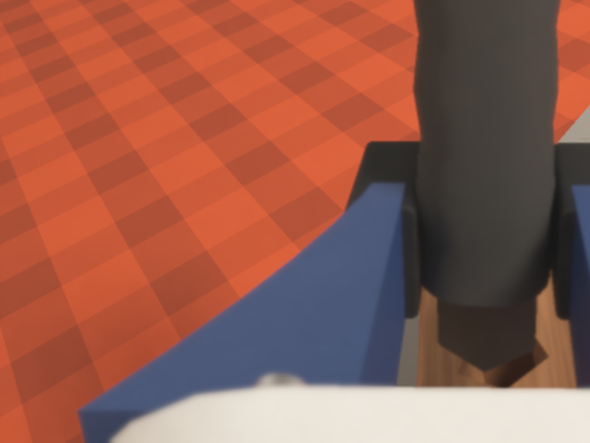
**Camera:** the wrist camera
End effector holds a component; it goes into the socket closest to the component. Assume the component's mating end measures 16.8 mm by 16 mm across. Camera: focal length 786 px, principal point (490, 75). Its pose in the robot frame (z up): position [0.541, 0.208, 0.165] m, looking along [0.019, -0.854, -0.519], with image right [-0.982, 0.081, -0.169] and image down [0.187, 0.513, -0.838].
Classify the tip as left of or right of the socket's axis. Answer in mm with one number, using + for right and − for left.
-1.9

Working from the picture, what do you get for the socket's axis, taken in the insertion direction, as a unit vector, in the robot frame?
[0.00, 0.16, -0.99]

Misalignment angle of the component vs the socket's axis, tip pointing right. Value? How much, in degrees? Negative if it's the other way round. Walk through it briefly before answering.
Tip at (487, 338)
50 mm back along its center line: (490, 72)
If it were straight, that would be at (427, 79)
The difference has a component of 62.9 px right
At about 6.62 px/mm, that's 62.9 / 6.62 = 9.5 mm
Its rear end leans asin(9.5 / 50) = 11° that way, so its tip points left
Final answer: -11

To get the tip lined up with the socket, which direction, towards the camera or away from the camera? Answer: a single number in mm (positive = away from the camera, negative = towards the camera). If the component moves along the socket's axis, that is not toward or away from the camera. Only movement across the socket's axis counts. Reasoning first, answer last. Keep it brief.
Tip at (487, 338), socket at (502, 354)
Gap along the axis ≈ 12.0 mm
Pushed straight in, it lands at (499, 389)
Its miss has a component of 33.7 px towards the camera
Scale that way ≈ 3.89 px/mm
Offset = 33.7 / 3.89 = 8.7 mm
Final answer: 8.7

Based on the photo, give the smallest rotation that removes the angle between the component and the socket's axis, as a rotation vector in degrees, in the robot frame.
[0, 11, 2]

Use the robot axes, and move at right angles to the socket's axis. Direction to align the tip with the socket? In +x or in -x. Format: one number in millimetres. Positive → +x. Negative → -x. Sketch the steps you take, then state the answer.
Move right ≈ 1.9 mm, along [-1.00, -0.10, -0.02]
Move away from the camera ≈ 8.7 mm, along [0.10, -0.98, -0.16]
x: 1.9 × -1.0 + 8.7 × 0.1 = -1.0 mm
Final answer: -1.0

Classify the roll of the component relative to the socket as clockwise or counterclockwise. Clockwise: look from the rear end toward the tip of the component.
Clockwise

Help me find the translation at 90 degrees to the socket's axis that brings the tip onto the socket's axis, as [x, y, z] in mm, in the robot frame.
[-1.1, -8.7, -1.4]
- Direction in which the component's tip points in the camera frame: [-0.01, 0.93, 0.37]
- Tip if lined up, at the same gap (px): (490, 304)
